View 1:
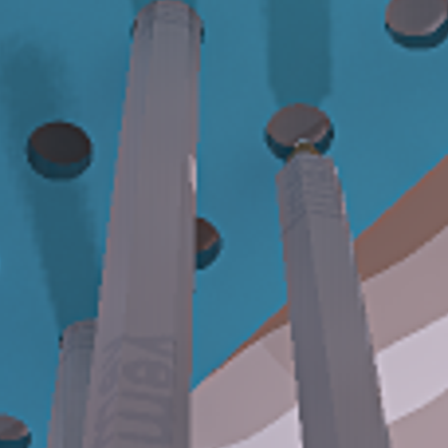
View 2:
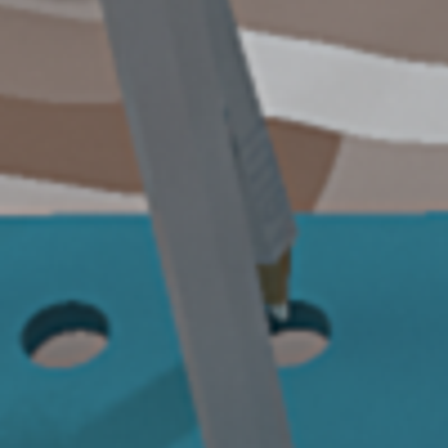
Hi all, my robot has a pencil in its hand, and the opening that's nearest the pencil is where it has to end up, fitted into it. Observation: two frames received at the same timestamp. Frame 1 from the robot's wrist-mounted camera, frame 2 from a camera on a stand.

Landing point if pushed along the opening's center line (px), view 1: (301,134)
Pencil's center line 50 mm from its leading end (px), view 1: (330,325)
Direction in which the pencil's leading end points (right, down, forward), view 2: [0.05, 0.63, 0.78]
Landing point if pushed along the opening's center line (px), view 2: (284,331)
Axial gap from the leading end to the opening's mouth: 2 mm
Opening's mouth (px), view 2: (286,332)
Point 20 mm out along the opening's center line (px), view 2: (261,202)
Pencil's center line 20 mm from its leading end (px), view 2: (243,193)
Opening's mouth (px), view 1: (299,134)
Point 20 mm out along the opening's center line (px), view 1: (307,205)
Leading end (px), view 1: (302,141)
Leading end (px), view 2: (282,317)
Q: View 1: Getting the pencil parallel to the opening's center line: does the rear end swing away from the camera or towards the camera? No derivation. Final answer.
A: Away
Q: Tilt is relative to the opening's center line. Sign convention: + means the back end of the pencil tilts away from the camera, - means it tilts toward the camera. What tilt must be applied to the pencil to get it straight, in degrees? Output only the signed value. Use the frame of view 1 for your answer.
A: +4
